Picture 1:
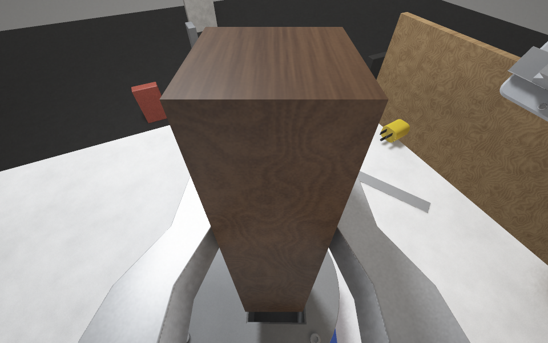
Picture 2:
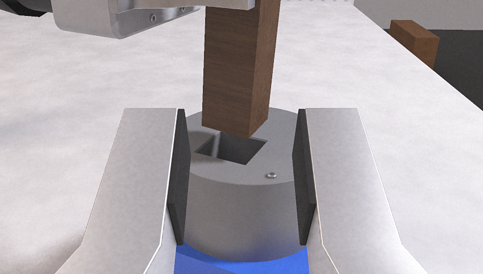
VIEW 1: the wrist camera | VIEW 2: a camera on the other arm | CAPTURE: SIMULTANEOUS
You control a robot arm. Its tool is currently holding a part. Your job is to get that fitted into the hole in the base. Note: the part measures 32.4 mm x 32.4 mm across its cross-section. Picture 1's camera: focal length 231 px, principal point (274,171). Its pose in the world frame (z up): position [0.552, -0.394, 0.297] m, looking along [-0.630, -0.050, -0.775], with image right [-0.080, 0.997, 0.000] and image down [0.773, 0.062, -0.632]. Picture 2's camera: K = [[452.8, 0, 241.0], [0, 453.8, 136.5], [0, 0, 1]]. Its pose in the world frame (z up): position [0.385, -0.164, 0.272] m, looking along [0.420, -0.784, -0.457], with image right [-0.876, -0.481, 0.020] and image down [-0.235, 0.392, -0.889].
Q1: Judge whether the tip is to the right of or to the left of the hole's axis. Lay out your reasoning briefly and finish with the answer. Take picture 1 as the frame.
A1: Tip at (273,281), hole at (276,290)
Gap along the axis ≈ 17.2 mm
Pushed straight in, it lands at (273,288)
Its miss has a component of 2.4 px to the left
Scale that way ≈ 1.5 px/mm
Offset = 2.4 / 1.5 = 1.6 mm
So: left

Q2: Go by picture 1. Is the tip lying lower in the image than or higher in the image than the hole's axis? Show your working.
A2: Tip at (273,281), hole at (276,290)
Gap along the axis ≈ 17.2 mm
Pushed straight in, it lands at (273,288)
Its miss has a component of 2.6 px toward the top of the picture
Scale that way ≈ 1.65 px/mm
Offset = 2.6 / 1.65 = 1.6 mm
So: higher

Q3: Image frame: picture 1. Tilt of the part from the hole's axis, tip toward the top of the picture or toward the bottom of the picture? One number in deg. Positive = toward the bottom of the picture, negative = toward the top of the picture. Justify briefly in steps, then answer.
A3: Tip at (273,281)
50 mm back along its center line: (273,245)
If it were straight, that would be at (273,251)
The difference has a component of 6.3 px toward the top of the picture
At about 2.2 px/mm, that's 6.3 / 2.2 = 2.9 mm
Its top leans asin(2.9 / 50) = 3° that way, so its tip points toward the bottom of the picture
So: +3
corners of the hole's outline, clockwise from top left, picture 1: (251,263), (301,263), (304,322), (247,321)
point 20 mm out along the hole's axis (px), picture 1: (276,282)
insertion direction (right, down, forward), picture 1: [0.00, 0.63, 0.78]
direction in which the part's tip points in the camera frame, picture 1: [0.00, 0.67, 0.74]
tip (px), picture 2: (235,122)
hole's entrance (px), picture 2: (231,146)
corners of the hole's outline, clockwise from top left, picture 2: (195,151), (220,130), (266,140), (245,164)
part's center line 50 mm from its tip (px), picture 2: (240,47)
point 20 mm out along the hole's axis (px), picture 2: (232,118)
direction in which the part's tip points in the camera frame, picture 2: [-0.07, 0.88, 0.48]
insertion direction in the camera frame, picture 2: [-0.02, 0.89, 0.46]
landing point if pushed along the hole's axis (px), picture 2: (235,145)

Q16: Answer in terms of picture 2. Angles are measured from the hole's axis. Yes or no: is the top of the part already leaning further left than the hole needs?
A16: no

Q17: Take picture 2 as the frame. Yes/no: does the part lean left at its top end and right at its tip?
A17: no
